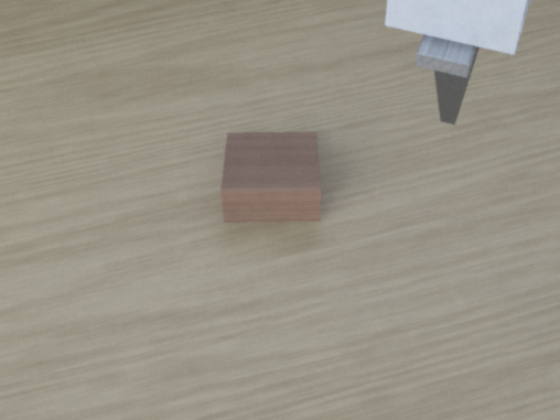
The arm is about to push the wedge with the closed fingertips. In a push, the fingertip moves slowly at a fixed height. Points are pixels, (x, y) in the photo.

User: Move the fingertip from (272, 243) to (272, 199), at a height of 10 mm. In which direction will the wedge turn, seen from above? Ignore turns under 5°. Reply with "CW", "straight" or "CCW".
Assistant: straight
